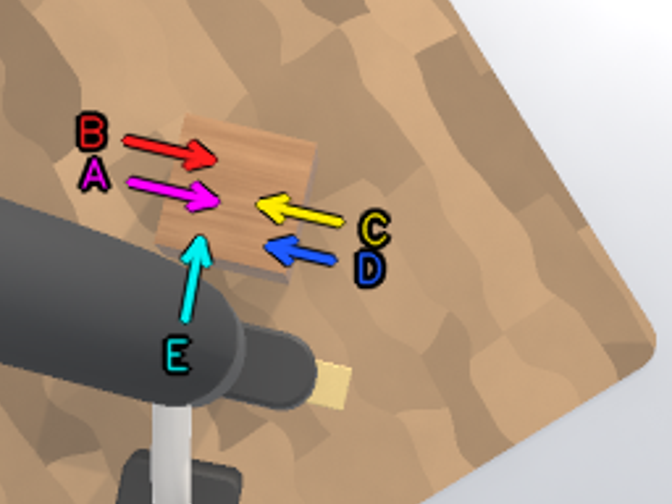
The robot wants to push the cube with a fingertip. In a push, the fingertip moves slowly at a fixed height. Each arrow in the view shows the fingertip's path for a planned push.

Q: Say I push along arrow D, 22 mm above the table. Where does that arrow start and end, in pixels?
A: From [331, 260] to [270, 246]

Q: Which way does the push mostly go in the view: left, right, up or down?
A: left

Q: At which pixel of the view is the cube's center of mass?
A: [238, 201]

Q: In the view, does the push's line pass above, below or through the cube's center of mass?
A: Below it

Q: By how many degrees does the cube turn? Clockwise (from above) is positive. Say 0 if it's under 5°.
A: 13
